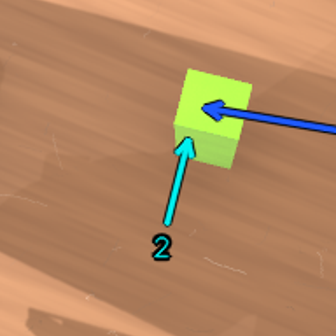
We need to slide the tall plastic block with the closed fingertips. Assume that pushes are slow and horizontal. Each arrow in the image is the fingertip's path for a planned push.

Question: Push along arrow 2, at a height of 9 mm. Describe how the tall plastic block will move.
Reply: It slides, and turns clockwise by about 35° (seen from above).
